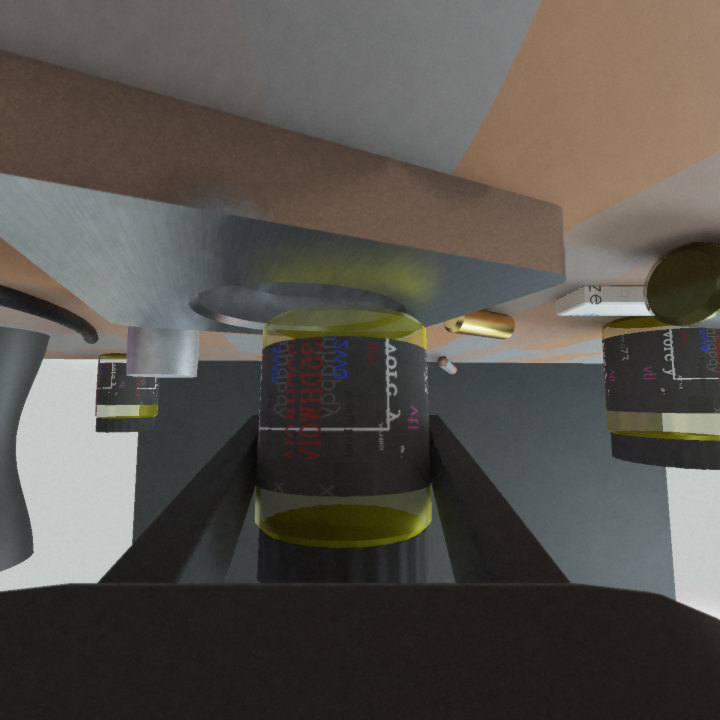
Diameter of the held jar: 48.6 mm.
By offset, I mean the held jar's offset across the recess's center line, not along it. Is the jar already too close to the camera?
No
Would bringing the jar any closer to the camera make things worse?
No
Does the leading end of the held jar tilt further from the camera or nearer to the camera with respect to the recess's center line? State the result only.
further
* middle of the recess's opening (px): (302, 314)
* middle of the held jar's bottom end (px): (345, 328)
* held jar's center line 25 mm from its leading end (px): (344, 410)
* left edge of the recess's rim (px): (202, 312)
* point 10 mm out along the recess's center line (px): (301, 348)
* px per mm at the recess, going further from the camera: 0.8
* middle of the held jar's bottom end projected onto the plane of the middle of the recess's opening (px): (345, 319)
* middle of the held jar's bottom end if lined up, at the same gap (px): (302, 324)
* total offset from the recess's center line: 13.8 mm
